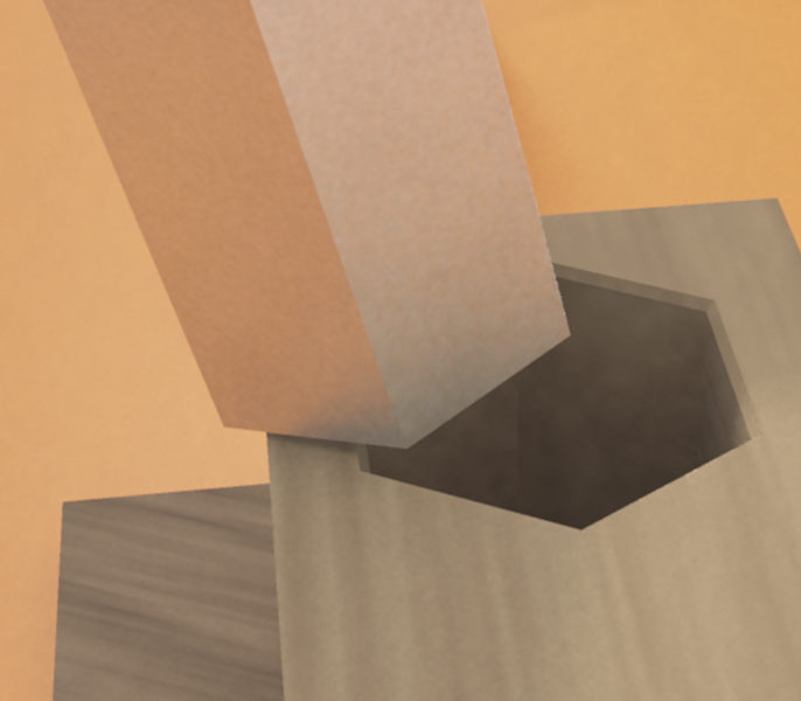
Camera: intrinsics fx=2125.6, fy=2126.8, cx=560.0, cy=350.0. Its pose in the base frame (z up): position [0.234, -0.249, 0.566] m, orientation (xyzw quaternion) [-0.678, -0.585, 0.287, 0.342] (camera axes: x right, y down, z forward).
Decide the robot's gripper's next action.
Tilt the held peg's top 13 degrees right and 3 degrees farther from the camera, pivoting on its leading end. Shift the held peg 16.0 mm right and 3.9 mm closer to the camera. Then slide it straight in.

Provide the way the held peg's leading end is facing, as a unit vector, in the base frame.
[-0.03, 0.22, -0.97]

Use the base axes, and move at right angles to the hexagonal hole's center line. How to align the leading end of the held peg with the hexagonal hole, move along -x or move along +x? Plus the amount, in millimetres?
5.6 mm +x

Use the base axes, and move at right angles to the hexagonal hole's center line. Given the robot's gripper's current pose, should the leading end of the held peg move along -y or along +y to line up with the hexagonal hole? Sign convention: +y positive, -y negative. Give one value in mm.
15.5

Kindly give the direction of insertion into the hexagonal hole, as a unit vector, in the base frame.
[0.00, 0.00, -1.00]
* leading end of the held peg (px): (387, 318)
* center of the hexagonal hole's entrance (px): (546, 380)
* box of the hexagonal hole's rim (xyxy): [354, 265, 746, 515]
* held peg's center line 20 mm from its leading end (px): (333, 159)
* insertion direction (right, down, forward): [-0.01, 0.80, 0.60]
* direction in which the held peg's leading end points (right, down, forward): [0.21, 0.74, 0.63]
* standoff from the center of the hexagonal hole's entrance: 5.4 mm
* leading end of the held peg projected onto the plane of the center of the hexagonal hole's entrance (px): (389, 360)
